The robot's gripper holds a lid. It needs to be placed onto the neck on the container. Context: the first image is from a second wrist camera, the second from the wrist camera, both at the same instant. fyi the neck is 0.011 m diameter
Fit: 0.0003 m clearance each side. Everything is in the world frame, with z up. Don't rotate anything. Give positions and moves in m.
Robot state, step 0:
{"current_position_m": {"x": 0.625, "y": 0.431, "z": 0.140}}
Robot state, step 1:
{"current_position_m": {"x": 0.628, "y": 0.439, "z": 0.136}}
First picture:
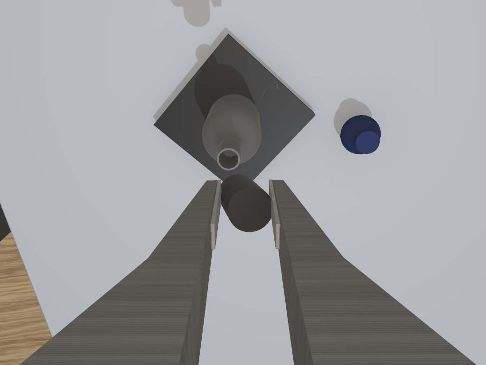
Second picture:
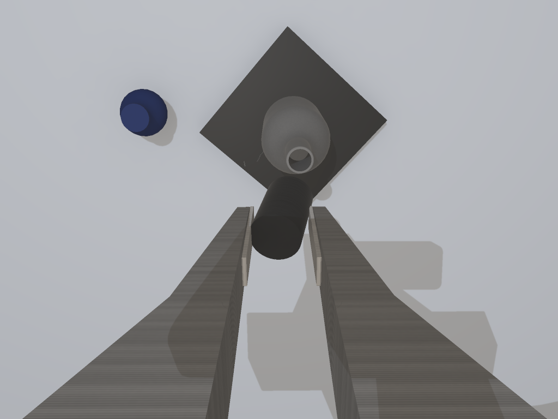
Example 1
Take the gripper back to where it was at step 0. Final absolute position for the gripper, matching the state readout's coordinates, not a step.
{"x": 0.625, "y": 0.431, "z": 0.140}
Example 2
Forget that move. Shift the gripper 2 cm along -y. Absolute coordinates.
{"x": 0.628, "y": 0.419, "z": 0.136}
